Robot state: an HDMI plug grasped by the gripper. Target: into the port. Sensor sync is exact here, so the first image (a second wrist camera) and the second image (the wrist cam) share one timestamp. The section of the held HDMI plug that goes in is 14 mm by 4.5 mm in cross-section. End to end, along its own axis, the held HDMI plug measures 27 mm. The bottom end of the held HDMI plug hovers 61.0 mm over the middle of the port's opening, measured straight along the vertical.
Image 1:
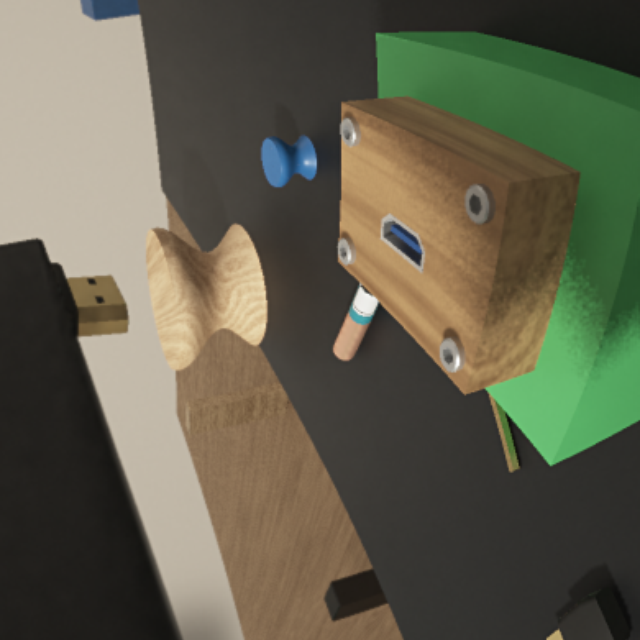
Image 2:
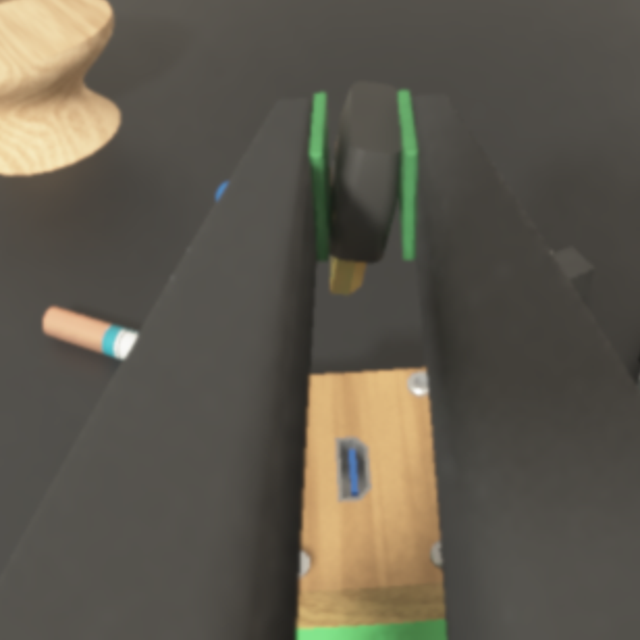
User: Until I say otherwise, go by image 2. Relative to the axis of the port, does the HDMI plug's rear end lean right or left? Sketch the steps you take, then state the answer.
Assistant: Tip at (346, 261)
20 mm back along its center line: (367, 157)
If it were straight, that would be at (341, 148)
The difference has a component of 25.6 px right
At about 7.43 px/mm, that's 25.6 / 7.43 = 3.4 mm
Its rear end leans asin(3.4 / 20) = 10° that way, so its tip points left
Final answer: right

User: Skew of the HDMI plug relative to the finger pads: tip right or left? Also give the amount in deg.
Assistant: left, 10 degrees

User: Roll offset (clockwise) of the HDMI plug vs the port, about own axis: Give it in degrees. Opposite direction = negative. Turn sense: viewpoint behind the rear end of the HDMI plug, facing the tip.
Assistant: 3

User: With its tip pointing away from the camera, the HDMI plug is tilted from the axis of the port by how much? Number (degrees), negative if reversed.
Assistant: 5
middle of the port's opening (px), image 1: (402, 239)
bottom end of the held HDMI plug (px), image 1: (118, 299)
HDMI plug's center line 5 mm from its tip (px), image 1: (90, 301)
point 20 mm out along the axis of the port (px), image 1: (320, 254)
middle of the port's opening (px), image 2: (353, 468)
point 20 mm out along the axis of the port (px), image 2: (350, 410)
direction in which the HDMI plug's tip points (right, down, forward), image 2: [-0.13, 0.79, 0.59]
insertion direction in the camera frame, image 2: [0.04, 0.85, 0.52]
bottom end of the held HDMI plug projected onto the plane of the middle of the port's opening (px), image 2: (355, 482)
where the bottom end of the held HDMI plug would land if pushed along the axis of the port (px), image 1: (411, 245)

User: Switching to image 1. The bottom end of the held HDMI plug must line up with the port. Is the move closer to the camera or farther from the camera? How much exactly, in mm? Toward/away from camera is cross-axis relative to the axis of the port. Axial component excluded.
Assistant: farther, 3.2 mm

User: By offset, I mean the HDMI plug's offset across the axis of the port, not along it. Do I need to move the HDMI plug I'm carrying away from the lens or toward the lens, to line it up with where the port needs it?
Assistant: I need to move it away from the lens.
